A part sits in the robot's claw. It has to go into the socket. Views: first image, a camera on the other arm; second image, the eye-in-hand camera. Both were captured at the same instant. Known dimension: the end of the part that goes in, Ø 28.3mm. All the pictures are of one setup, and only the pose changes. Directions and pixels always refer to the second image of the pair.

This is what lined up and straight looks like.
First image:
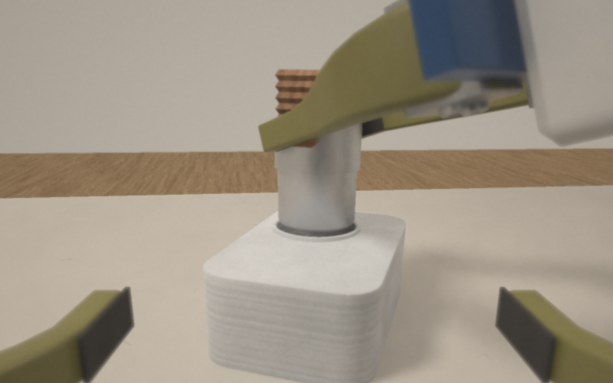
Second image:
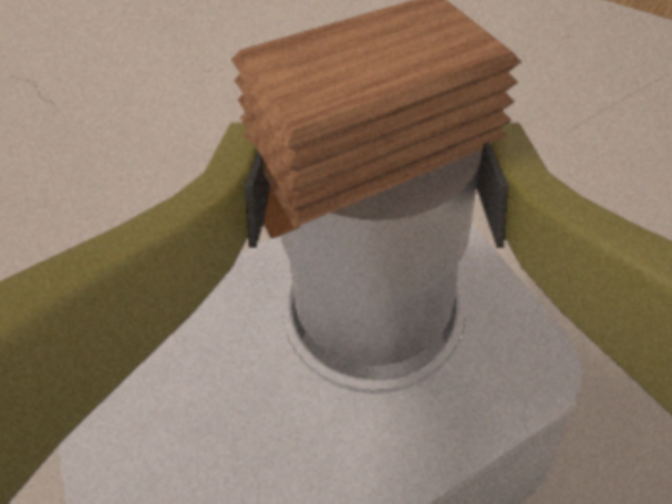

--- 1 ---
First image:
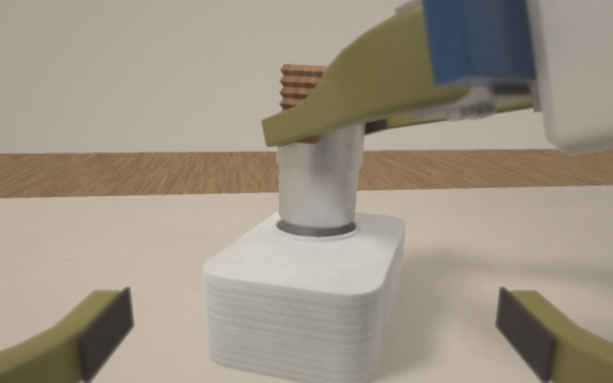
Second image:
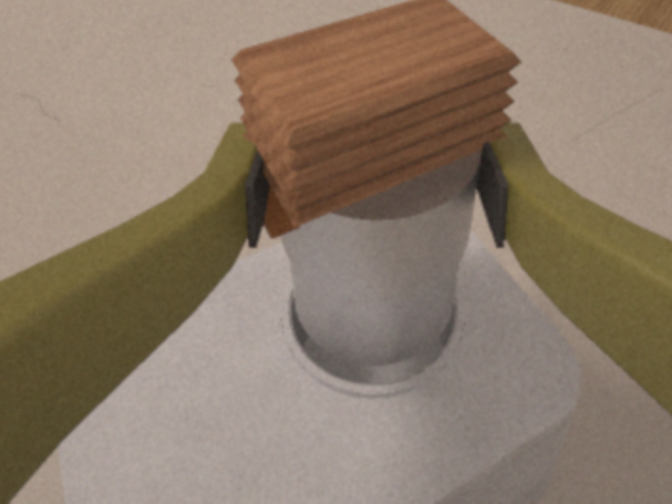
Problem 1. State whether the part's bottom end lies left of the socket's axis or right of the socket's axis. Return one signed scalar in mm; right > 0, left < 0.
0.2
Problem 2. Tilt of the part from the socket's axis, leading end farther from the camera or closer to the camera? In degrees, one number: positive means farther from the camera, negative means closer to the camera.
2
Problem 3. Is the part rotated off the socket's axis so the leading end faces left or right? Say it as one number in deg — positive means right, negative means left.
-1
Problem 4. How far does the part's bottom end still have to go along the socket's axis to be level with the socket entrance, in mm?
2.7 mm

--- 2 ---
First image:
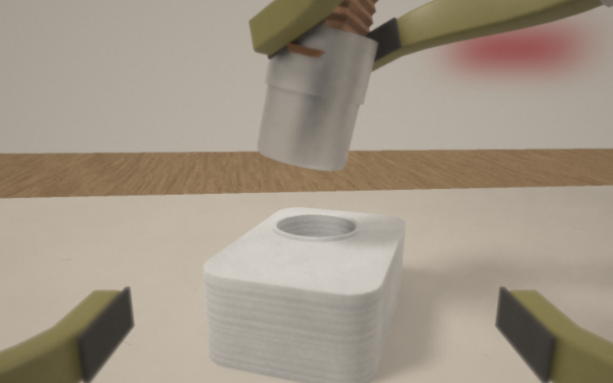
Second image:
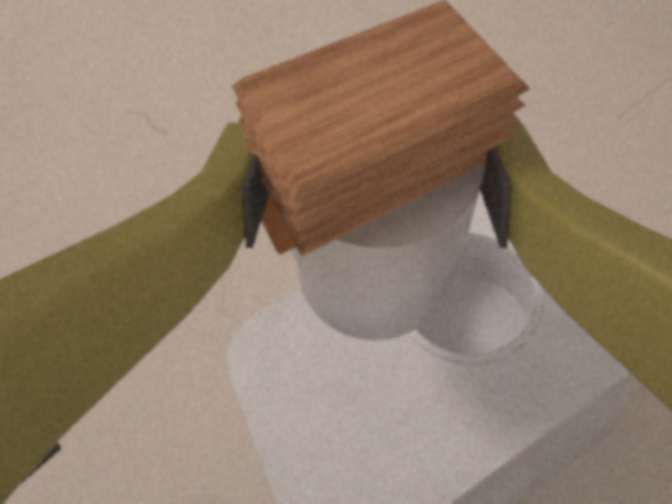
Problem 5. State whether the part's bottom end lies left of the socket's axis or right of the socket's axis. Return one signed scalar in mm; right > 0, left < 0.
-18.2
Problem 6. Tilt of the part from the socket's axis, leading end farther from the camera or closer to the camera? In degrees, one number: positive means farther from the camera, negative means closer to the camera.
8
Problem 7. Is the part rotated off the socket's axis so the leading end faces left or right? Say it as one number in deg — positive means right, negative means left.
-8
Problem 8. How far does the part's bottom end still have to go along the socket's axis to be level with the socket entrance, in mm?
27.4 mm

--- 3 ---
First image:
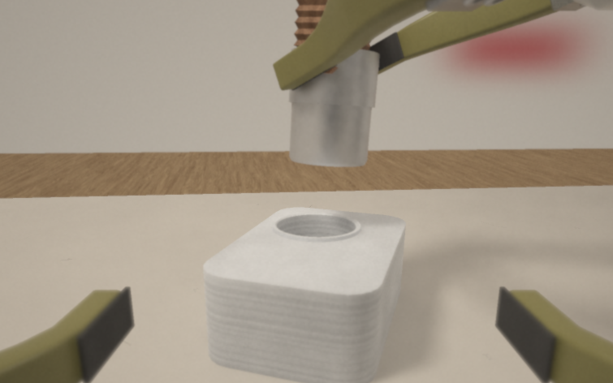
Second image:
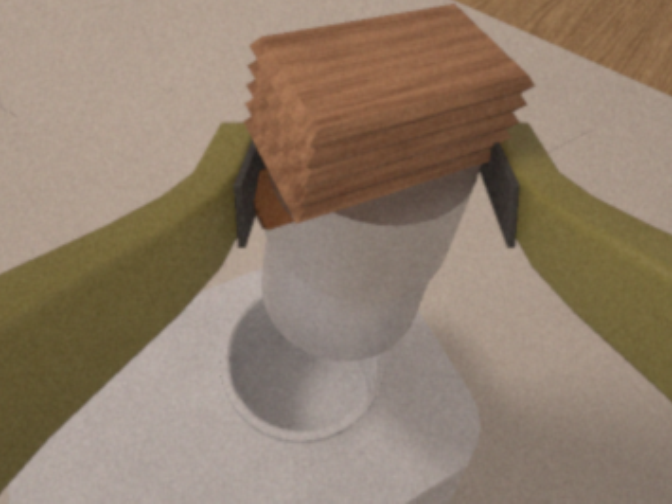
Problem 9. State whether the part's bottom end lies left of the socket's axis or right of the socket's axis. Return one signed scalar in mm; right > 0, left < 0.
5.6
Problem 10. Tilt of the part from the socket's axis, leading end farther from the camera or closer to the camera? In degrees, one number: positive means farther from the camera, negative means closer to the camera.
-1
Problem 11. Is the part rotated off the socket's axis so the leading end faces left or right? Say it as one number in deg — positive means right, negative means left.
-4
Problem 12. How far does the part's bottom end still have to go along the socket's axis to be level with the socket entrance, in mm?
22.6 mm

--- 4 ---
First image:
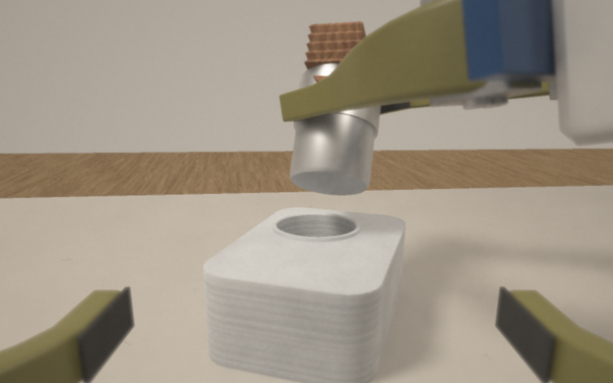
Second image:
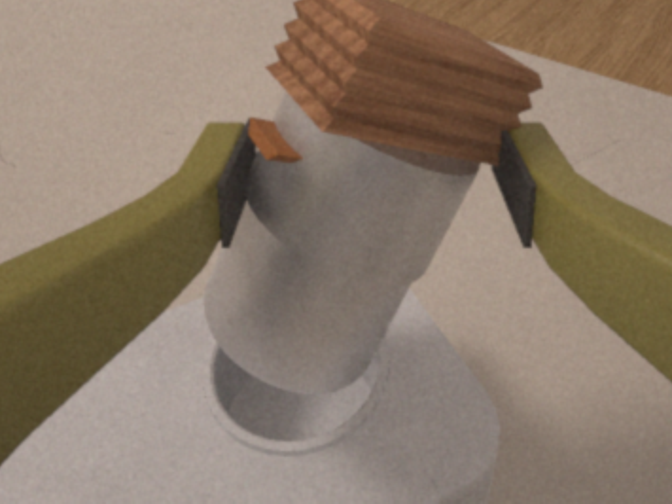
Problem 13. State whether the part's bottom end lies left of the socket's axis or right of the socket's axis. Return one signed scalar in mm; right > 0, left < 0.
-1.3
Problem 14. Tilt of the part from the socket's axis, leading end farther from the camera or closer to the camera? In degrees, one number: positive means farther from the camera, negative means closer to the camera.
-12
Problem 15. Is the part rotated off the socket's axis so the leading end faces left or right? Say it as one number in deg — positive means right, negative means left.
-27
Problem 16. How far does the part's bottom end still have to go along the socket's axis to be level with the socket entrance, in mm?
16.1 mm

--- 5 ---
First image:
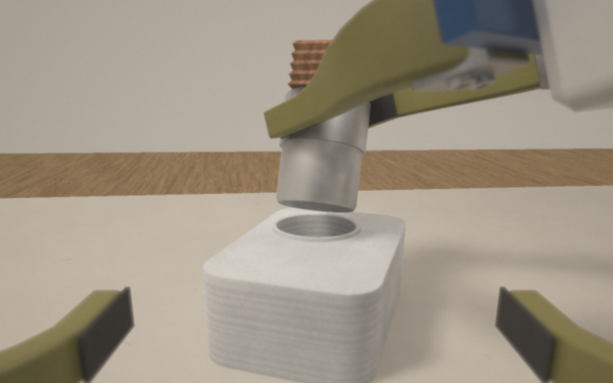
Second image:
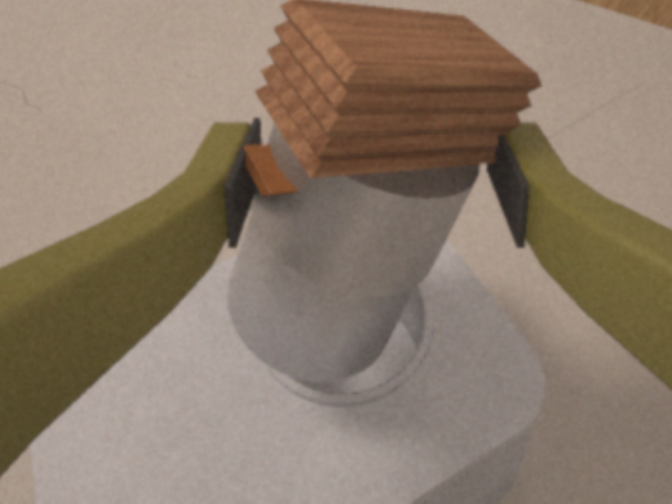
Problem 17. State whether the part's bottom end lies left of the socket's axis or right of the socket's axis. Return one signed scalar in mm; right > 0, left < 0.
-6.3
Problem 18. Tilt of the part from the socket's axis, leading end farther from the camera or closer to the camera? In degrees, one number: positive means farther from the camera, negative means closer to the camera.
-10
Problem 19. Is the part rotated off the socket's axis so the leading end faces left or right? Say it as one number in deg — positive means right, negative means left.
-20
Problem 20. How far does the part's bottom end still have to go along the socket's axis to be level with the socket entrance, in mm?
8.7 mm
